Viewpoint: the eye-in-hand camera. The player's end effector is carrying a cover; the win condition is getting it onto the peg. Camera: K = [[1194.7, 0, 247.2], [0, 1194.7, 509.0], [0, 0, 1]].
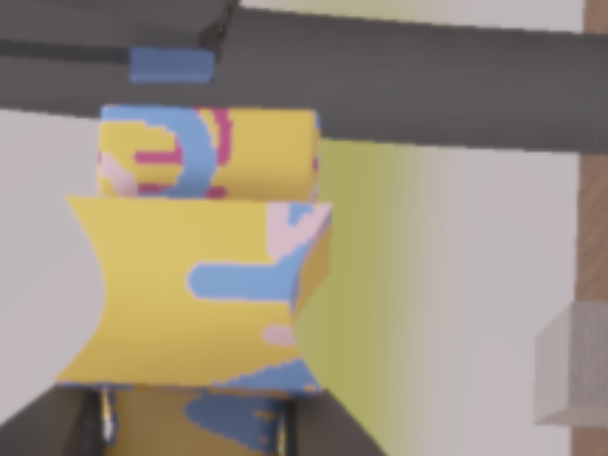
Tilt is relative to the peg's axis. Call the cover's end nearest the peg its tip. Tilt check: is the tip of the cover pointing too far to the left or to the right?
right
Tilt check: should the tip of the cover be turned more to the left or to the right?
left
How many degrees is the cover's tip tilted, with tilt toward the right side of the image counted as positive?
2°
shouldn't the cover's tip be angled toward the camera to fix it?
no
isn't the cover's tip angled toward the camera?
yes
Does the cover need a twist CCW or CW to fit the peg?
It needs a 3° twist CW.
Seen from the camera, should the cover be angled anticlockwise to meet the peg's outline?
No
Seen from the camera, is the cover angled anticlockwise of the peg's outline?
Yes
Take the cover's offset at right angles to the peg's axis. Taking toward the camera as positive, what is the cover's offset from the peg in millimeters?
2.0 mm
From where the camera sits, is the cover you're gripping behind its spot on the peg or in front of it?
In front
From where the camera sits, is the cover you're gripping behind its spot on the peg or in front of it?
In front
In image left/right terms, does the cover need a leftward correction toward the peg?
Yes
